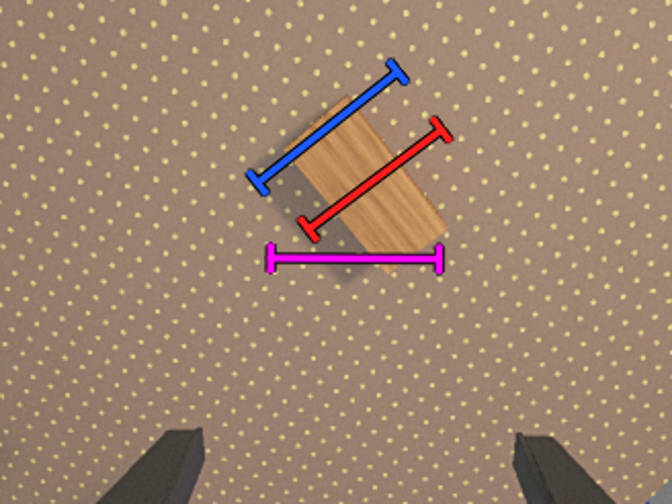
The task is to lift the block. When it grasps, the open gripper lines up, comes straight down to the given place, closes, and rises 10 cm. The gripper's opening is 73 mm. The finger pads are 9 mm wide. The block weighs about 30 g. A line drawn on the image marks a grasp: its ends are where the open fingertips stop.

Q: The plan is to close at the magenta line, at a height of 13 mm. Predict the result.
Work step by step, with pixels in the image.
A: Open fingertips: [270, 258] and [439, 259]
Way in: clear.
The fingers overlap it by 11 mm from their tips.
They only catch its edge, so the first finger pushes it aside.
Answer: A finger catches its edge, and pushes it aside.
